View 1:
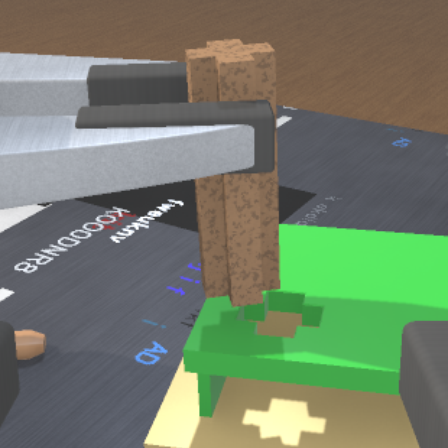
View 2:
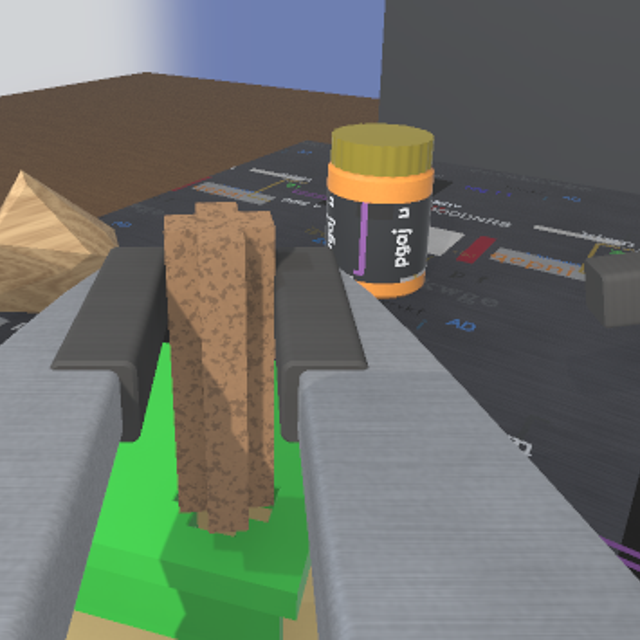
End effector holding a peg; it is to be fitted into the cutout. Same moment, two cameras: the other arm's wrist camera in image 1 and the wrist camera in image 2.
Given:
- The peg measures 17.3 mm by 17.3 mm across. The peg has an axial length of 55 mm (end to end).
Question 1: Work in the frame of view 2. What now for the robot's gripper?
Roll the peg 22° clockwise, as seen from its upper end. Shift the peg 9 mm farther from the camera. Then slide it straight in.
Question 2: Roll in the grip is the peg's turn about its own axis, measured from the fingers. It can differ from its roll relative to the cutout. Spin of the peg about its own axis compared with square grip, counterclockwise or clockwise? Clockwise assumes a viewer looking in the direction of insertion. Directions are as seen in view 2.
Counterclockwise
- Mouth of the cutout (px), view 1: [280, 312]
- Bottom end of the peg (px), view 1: [240, 286]
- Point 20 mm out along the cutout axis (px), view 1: [280, 238]
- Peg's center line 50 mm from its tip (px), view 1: [230, 76]
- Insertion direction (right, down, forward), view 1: [0.02, 0.87, 0.48]
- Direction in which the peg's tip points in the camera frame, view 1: [0.04, 0.88, 0.48]
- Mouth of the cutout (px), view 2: [227, 493]
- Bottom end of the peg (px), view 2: [225, 495]
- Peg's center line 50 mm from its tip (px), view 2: [219, 252]
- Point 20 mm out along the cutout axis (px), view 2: [225, 410]
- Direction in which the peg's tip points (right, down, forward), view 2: [0.01, 0.94, 0.34]
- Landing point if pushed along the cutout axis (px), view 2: [226, 529]
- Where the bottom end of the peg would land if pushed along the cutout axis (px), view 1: [241, 315]
